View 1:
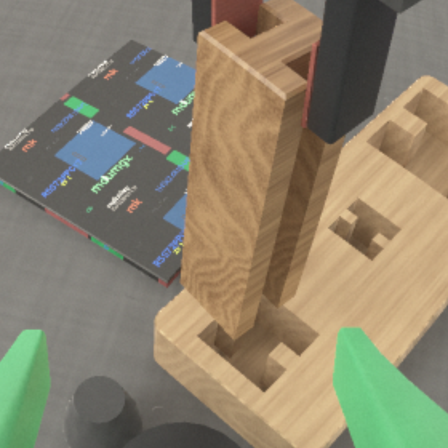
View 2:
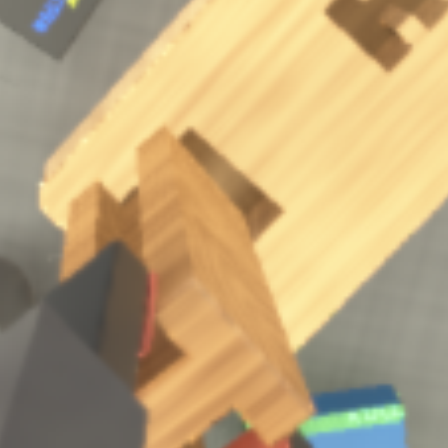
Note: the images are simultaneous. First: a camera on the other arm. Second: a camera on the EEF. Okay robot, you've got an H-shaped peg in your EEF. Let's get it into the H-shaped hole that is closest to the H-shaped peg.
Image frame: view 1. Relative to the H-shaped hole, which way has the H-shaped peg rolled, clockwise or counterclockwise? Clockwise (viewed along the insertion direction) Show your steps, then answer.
Across its leading end, its midline runs from (212, 265) to (263, 317)
Matched to the H-shaped hole, that would run from (208, 268) to (267, 314)
So it's rolled about 8° clockwise
Final answer: clockwise

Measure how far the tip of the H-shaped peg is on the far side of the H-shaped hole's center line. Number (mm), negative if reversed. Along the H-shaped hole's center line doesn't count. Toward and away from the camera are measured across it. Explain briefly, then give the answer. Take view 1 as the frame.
View 1: leading end at (237, 290), H-shaped hole at (259, 335)
View 2: leading end at (156, 207), H-shaped hole at (193, 216)
Let g be the gap along the axis, d the offset away from view 1's camera, and s the offset to the right in view 1
s ≈ -11.5 mm
In view 1 it looks 13.0 mm out along the axis: 0.5 g + 0.87 d + 0.04 s = 13.0
In view 2 it looks -3.8 mm out along the axis: 0.28 g - 0.86 d + 0.43 s = -3.8
Solving: g = 18.7 mm, d = 4.7 mm
Final answer: +4.7

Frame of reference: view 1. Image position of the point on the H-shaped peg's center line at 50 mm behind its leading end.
(255, 201)

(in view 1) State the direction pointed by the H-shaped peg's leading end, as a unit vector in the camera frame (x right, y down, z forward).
[0.02, 0.49, 0.87]

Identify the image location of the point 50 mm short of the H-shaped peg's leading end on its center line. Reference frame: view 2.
(164, 275)

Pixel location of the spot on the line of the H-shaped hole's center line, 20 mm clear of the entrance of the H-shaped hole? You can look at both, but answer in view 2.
(198, 239)

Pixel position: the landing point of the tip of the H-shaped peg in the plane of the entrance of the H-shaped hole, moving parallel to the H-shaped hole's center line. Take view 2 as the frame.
(154, 188)

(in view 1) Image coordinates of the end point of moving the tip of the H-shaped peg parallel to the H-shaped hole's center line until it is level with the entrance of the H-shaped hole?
(232, 317)
